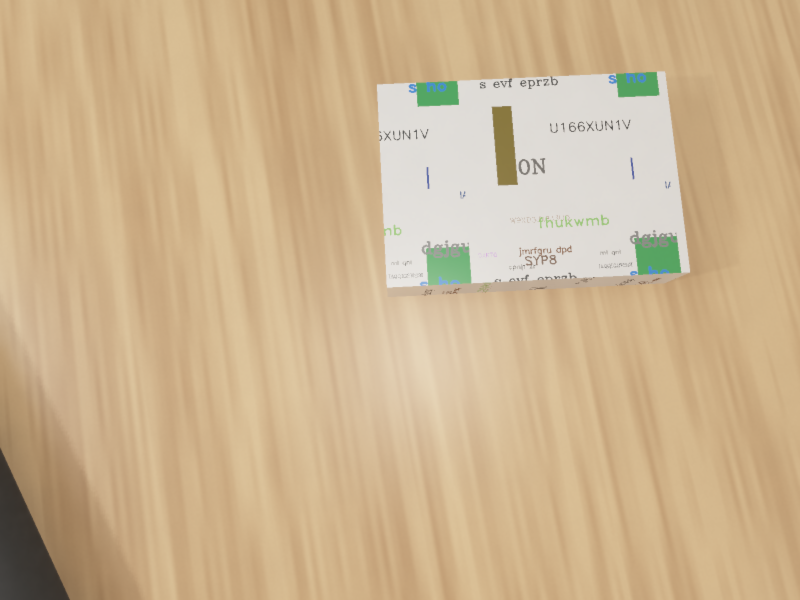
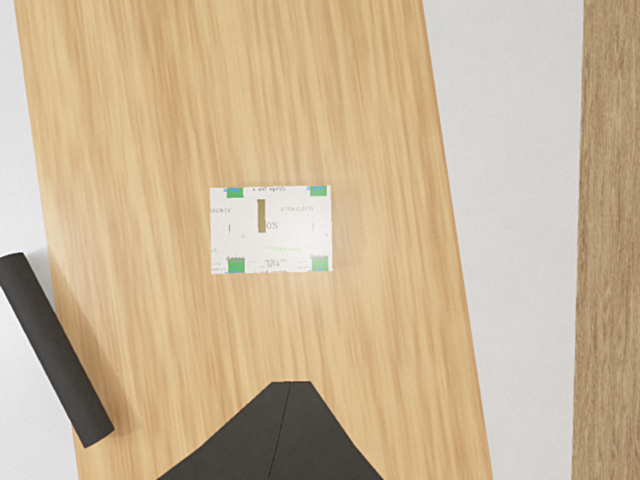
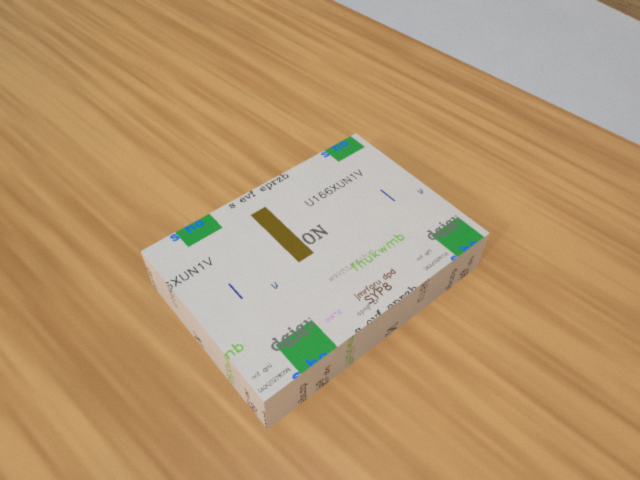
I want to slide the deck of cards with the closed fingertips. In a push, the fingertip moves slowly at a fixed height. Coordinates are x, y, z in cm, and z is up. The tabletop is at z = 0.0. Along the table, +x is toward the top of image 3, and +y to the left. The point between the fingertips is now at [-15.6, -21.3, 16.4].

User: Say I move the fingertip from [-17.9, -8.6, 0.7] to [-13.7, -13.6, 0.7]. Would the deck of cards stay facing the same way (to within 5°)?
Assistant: Yes
